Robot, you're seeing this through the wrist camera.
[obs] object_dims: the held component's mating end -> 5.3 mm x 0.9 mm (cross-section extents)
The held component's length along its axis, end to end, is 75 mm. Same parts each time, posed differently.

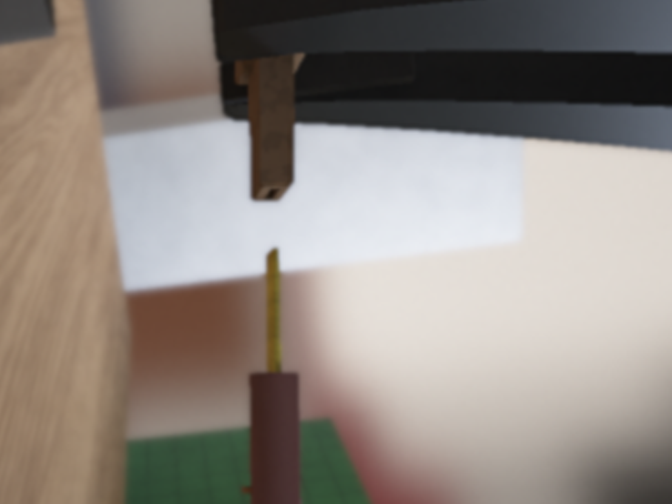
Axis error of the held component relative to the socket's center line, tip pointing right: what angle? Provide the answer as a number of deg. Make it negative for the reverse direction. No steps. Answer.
0.0

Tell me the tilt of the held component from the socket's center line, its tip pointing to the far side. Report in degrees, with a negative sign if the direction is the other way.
0.0

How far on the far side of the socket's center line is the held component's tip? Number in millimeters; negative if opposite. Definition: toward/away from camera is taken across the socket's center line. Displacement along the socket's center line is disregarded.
0

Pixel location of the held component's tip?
(272, 250)

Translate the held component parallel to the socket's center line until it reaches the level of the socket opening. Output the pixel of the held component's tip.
(271, 194)

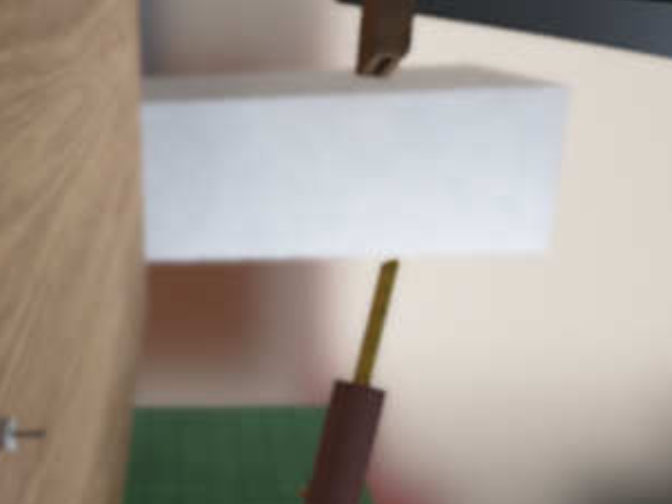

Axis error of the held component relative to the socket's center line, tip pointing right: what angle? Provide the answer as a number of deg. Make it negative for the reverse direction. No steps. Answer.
8.0

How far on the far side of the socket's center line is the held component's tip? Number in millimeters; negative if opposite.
2

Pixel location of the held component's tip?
(390, 261)

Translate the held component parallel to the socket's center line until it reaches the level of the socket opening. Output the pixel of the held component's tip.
(407, 72)

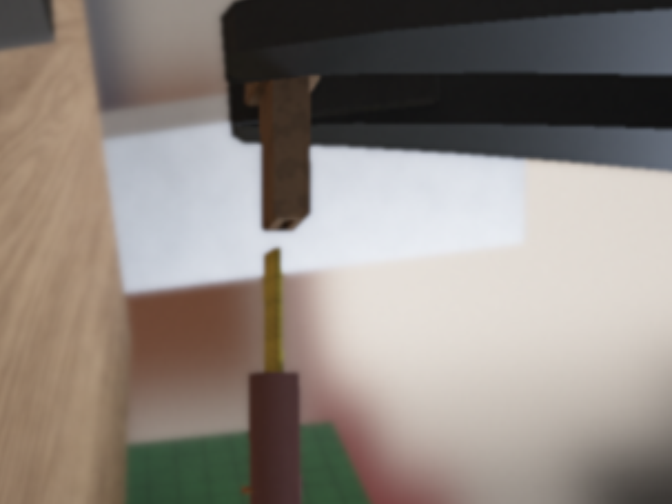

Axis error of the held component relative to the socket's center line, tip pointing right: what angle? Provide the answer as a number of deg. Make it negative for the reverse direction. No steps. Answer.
0.0

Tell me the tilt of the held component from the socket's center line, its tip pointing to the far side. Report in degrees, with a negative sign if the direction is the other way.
0.0

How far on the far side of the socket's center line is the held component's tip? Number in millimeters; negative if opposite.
7

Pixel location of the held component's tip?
(272, 250)

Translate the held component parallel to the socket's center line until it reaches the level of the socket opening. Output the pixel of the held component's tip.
(272, 238)

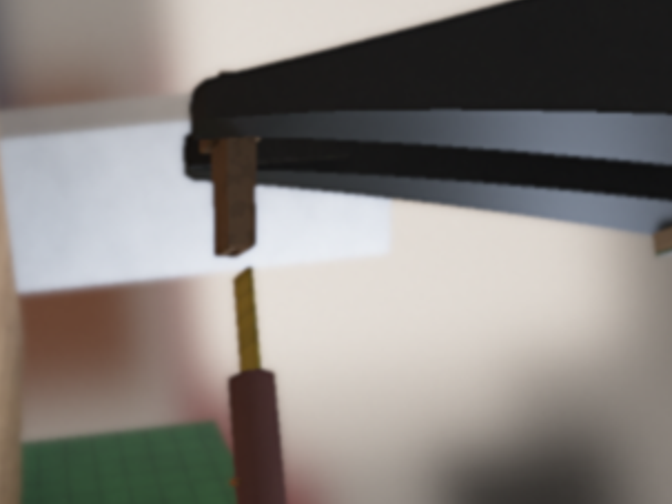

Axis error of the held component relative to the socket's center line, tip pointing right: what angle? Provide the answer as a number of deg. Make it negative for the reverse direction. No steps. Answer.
-3.7

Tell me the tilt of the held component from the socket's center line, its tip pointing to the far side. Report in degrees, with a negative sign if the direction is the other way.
13.4

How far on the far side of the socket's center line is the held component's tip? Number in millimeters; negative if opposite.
-3

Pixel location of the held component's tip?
(242, 272)

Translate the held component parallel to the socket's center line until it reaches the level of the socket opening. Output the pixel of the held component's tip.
(242, 248)

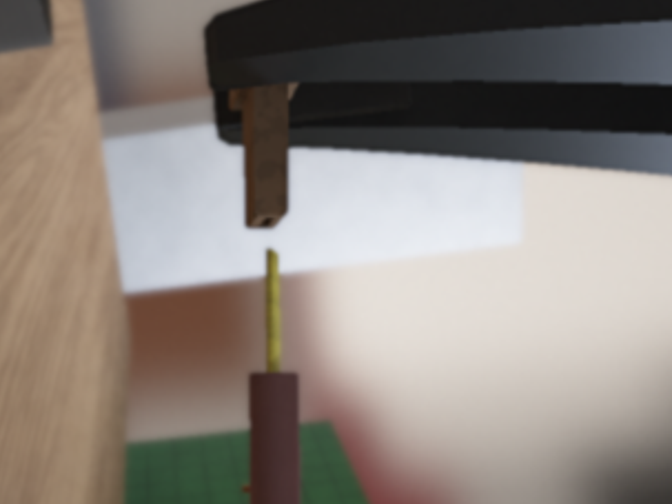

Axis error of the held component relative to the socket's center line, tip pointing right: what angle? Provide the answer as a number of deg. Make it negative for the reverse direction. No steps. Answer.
0.0

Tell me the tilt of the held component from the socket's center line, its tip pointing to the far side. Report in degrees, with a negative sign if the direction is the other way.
0.0

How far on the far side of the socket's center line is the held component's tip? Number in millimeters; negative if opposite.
1

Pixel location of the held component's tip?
(272, 250)

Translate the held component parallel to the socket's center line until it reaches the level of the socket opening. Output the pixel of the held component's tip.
(271, 224)

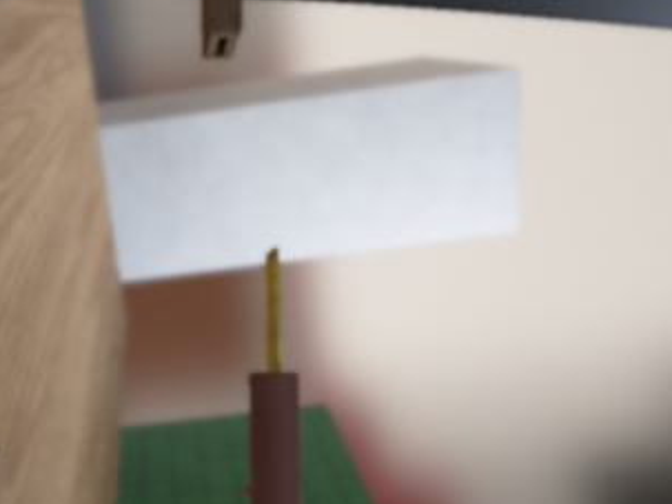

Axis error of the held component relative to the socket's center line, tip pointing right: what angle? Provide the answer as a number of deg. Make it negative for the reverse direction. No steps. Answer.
0.0

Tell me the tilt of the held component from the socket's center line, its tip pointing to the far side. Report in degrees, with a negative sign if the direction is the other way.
0.0

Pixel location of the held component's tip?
(272, 250)

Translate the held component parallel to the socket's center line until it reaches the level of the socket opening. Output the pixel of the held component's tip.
(269, 46)

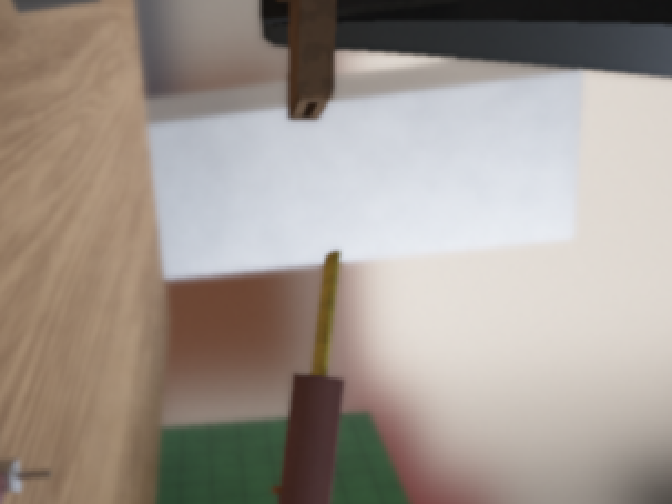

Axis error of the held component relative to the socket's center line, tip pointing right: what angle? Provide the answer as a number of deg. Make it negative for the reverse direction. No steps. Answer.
5.2

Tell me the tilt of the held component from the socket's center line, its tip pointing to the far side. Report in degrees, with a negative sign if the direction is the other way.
-0.2

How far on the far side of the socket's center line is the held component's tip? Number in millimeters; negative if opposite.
2

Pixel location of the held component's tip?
(332, 252)

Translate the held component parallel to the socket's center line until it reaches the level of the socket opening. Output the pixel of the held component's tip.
(335, 115)

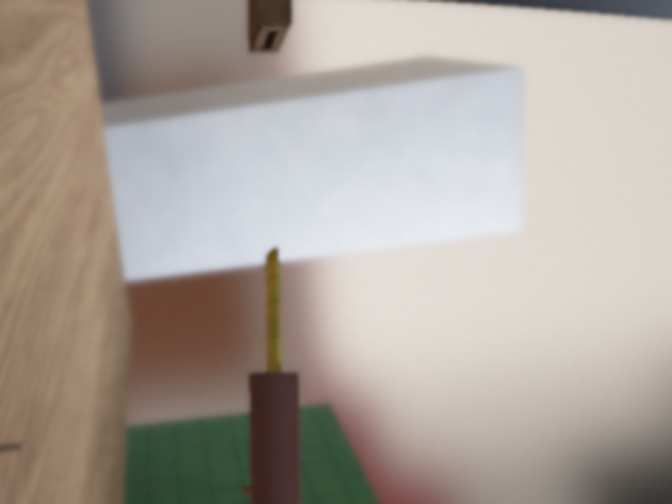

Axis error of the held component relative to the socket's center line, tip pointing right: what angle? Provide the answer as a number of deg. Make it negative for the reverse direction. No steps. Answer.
0.0

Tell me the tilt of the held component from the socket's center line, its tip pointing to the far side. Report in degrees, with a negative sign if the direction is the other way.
0.0

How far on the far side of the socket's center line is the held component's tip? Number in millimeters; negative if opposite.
0

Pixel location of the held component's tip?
(272, 250)

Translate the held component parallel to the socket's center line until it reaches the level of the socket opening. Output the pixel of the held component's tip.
(269, 40)
